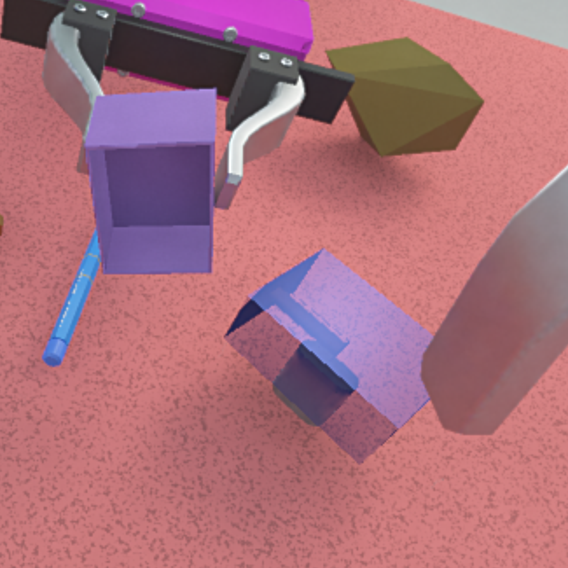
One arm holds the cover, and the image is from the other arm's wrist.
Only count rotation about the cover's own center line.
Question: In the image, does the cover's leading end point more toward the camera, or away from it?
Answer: Toward
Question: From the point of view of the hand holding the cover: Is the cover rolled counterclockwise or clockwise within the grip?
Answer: Clockwise
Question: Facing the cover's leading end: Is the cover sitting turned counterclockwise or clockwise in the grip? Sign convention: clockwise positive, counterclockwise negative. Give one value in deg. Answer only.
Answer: -18
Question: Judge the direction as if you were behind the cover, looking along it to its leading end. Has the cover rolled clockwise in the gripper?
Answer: Yes
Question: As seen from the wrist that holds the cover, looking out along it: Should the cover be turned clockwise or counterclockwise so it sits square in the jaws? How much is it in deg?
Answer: Counterclockwise, 18°
